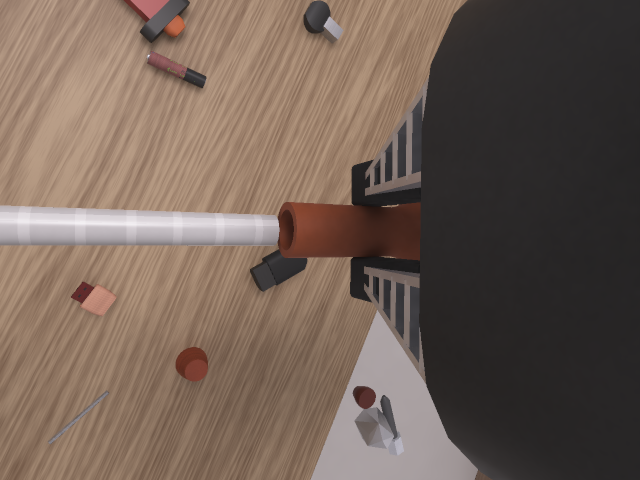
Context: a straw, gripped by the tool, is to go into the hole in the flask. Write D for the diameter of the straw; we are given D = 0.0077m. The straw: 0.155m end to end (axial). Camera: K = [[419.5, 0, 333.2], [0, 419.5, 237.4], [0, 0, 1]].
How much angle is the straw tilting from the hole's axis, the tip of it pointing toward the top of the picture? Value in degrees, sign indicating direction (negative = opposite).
0
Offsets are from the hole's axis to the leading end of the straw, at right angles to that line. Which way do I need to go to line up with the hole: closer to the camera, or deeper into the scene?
Closer to the camera.
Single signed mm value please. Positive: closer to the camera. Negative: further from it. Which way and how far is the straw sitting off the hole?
-5
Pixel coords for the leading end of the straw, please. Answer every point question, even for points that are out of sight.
(274, 230)
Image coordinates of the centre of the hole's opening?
(286, 229)
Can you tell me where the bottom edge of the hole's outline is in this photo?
(285, 250)
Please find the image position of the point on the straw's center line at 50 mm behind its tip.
(32, 226)
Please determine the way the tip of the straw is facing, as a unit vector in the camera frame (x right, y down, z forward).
[0.89, 0.01, 0.46]
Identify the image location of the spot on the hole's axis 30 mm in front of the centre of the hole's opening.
(151, 227)
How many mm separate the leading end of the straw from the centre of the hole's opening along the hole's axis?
1 mm
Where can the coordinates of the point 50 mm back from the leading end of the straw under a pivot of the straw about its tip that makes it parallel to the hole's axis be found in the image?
(32, 226)
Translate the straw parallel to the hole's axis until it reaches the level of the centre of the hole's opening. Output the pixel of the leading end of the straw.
(279, 230)
